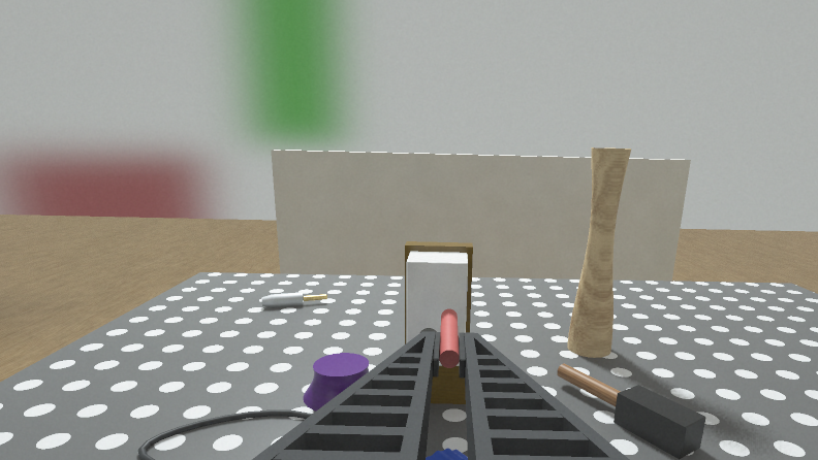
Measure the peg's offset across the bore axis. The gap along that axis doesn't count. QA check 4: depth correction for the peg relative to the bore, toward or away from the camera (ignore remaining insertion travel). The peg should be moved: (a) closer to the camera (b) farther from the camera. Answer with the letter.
b
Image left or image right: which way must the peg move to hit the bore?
Image left
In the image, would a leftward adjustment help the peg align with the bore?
Yes
